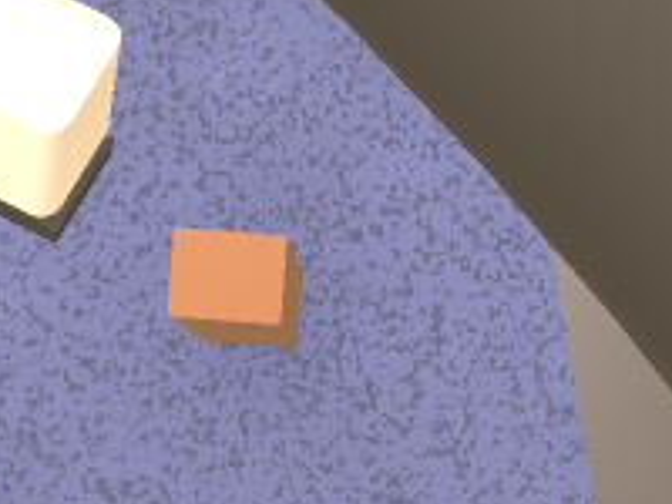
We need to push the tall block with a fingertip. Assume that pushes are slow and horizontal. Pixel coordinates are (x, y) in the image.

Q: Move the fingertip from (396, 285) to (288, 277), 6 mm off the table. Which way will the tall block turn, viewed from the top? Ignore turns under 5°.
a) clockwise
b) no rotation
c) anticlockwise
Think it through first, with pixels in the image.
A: In the image, it goes mostly left.
The center of mass is at (241, 293). Projected to the push's height, it's at (251, 305).
The push's line passes above the center of mass.
Pushing left, above the center of mass, turns it counterclockwise.
Answer: c
